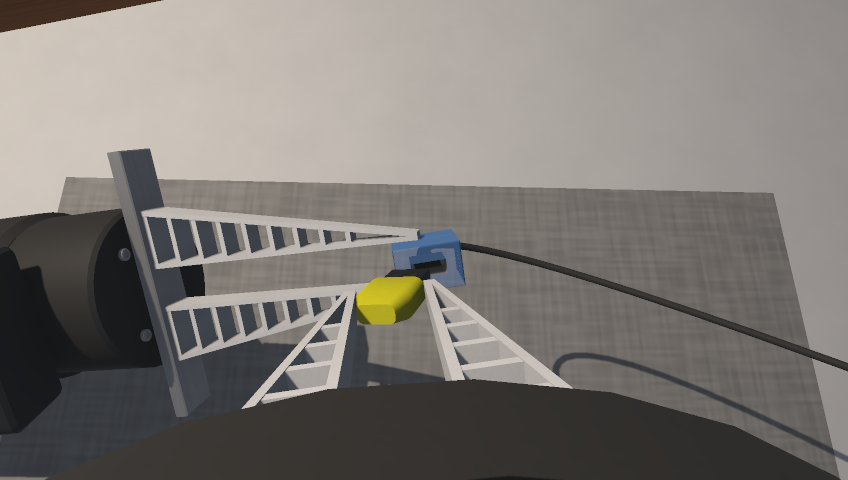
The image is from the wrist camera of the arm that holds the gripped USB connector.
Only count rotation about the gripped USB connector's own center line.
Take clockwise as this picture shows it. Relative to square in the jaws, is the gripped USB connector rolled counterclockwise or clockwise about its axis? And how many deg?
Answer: counterclockwise, 0.4°
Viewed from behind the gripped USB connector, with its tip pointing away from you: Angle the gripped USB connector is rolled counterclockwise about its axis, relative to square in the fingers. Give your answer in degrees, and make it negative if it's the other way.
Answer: +0.4
